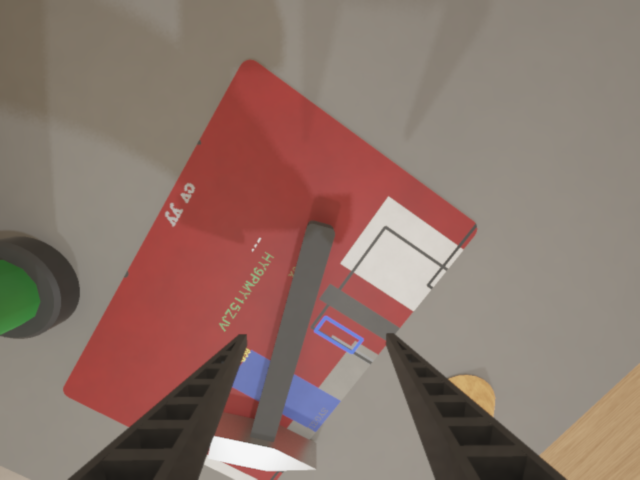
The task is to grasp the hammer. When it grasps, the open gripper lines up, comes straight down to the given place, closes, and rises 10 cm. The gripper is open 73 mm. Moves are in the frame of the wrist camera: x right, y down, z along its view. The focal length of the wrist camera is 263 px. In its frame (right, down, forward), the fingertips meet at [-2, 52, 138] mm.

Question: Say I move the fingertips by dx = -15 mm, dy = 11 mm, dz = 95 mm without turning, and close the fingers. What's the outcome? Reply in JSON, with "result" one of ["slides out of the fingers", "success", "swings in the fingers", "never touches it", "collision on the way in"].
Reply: {"result": "swings in the fingers"}
